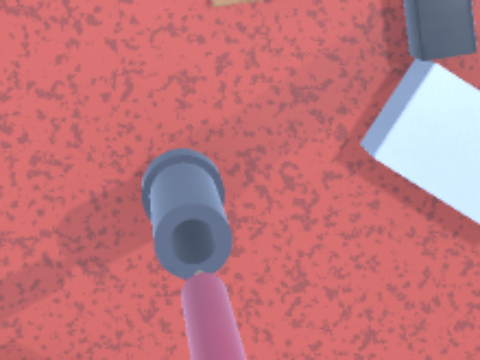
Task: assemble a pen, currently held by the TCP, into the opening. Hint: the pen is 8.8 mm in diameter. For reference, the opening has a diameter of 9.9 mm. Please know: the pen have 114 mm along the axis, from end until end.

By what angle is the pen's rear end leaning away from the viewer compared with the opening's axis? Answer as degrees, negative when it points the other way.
0
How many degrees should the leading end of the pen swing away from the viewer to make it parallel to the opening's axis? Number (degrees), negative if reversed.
0
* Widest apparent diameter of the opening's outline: 47 px
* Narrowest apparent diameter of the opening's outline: 45 px
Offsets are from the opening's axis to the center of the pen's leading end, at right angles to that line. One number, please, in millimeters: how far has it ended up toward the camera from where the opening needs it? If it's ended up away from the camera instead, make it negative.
-3.7 mm
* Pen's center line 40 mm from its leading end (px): [215, 346]
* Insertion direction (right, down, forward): [-0.07, -0.14, 0.99]
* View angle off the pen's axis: 18°
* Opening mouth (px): [193, 241]
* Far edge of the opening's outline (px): [197, 263]
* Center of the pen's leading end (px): [198, 271]
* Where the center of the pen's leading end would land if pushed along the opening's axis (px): [196, 258]
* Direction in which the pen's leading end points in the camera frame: [-0.08, -0.14, 0.99]
